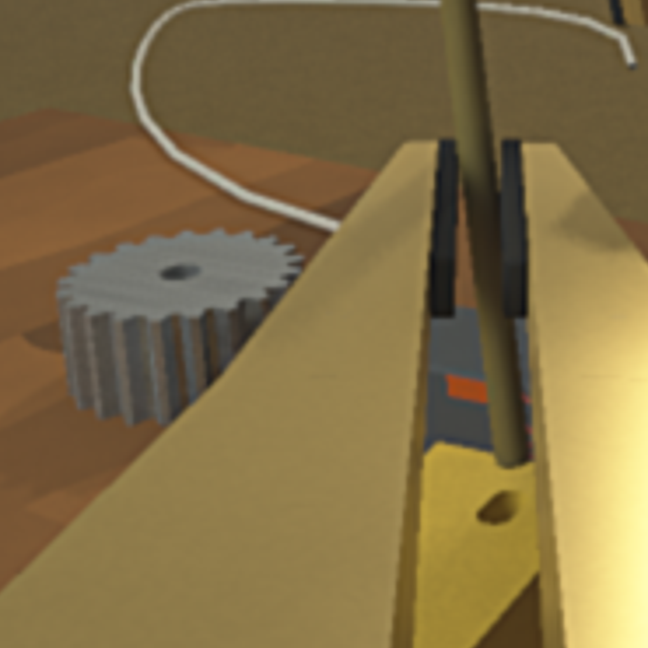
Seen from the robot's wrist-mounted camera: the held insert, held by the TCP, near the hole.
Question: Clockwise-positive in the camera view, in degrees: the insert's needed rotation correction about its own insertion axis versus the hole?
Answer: 28.0°

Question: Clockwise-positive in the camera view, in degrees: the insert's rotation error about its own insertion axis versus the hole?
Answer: -28.0°

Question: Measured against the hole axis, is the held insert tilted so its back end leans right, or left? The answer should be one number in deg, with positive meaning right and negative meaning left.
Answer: -3.7

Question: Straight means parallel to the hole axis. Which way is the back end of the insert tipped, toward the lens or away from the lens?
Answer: Away from the lens

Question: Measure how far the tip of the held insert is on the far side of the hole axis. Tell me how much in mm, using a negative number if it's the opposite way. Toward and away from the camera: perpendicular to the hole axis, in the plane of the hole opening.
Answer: 3.6

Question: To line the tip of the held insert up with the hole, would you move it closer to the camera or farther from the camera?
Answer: Closer
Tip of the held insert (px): [513, 456]
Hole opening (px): [502, 507]
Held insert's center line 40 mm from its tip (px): [470, 103]
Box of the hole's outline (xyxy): [475, 490, 528, 524]
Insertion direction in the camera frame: [0.05, 0.97, 0.24]
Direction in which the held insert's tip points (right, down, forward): [0.12, 0.99, 0.13]
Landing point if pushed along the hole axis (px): [514, 489]
